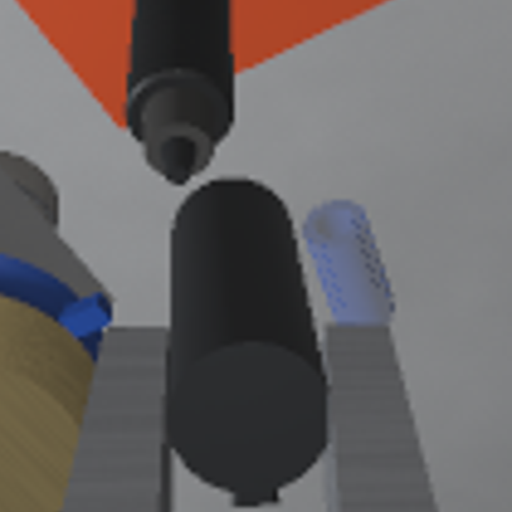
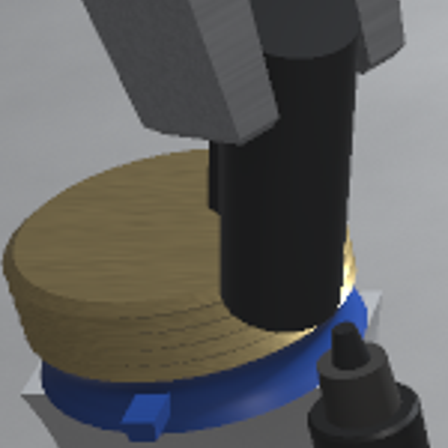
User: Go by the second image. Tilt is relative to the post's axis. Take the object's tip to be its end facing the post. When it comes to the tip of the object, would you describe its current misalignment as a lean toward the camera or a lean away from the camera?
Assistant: Away

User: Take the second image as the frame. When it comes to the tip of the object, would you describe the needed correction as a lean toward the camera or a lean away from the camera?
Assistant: Toward

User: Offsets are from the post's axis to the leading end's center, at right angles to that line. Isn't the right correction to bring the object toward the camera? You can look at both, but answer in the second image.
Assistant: No

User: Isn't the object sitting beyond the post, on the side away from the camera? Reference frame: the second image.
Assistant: No

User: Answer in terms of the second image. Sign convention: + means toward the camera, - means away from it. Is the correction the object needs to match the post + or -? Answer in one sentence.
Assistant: The correction is -.

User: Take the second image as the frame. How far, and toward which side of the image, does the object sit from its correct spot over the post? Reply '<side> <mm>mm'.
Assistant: left 6.7mm

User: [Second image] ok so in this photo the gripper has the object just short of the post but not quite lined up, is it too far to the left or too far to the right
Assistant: too far to the left

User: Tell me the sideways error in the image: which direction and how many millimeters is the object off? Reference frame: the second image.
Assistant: Left, 6.7 mm

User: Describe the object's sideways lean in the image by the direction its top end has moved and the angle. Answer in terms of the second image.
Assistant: Right, 12°

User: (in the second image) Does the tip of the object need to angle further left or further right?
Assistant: Further right

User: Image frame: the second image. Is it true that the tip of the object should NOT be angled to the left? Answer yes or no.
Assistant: yes
